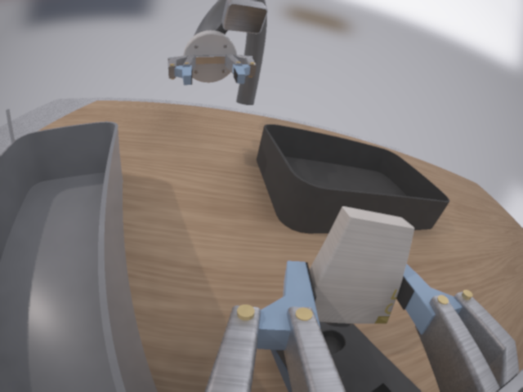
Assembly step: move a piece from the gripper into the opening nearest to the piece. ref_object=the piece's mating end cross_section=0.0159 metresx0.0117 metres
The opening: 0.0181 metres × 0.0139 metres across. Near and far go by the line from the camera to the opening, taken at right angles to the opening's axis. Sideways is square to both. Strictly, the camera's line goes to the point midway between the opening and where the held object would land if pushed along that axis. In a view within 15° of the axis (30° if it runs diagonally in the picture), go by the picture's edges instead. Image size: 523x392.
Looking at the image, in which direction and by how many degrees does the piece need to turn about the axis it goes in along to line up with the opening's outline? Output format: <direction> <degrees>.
counterclockwise 28

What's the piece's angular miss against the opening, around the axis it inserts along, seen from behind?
28 degrees clockwise

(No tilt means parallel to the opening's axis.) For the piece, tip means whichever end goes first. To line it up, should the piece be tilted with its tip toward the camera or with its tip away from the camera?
Tilt it 2° with its tip away from the camera.

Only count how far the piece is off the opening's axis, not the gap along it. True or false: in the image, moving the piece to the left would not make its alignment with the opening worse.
False

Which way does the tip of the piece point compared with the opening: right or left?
Left

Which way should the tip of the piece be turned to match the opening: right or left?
Right

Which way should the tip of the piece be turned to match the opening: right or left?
Right

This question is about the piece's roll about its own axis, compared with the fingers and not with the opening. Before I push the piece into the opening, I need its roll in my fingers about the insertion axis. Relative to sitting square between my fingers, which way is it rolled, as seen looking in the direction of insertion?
Clockwise

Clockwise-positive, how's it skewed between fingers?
+4°
